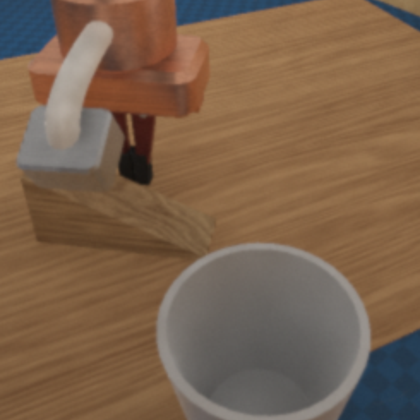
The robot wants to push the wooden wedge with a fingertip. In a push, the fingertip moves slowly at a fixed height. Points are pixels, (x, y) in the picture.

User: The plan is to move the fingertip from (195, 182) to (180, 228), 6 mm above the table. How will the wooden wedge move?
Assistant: It slides, and turns clockwise by about 20° (seen from above).
